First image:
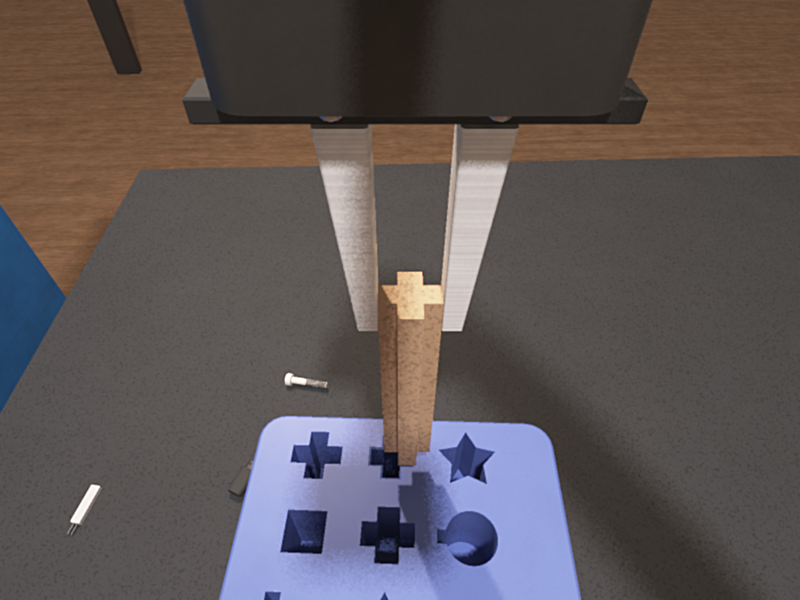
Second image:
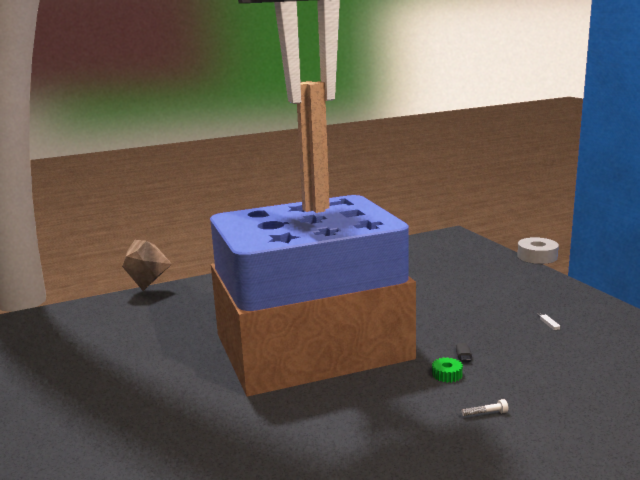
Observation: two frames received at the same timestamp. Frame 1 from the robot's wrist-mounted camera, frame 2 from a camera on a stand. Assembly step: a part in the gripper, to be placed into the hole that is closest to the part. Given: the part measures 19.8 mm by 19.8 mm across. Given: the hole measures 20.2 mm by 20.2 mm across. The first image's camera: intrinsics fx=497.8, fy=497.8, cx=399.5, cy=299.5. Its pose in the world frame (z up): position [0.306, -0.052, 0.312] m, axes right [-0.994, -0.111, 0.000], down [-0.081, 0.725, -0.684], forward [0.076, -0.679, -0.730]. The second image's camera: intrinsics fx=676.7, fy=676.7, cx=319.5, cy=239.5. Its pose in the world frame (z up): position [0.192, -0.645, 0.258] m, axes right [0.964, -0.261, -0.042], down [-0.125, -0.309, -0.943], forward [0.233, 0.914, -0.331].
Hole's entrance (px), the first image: [391, 456]
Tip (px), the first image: [407, 443]
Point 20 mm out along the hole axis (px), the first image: [391, 436]
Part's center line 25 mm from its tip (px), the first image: [407, 414]
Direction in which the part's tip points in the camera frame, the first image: [0.00, 0.68, 0.73]
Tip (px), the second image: [316, 209]
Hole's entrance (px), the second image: [326, 231]
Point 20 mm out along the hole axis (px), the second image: [325, 206]
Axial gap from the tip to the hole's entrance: 0.019 m
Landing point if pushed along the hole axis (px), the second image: [317, 231]
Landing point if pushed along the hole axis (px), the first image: [406, 462]
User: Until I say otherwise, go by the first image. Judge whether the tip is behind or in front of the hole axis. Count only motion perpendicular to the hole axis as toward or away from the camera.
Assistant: In front
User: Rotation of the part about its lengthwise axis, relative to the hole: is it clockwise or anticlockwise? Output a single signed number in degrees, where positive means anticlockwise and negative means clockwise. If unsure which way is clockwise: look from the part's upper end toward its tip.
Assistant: +2
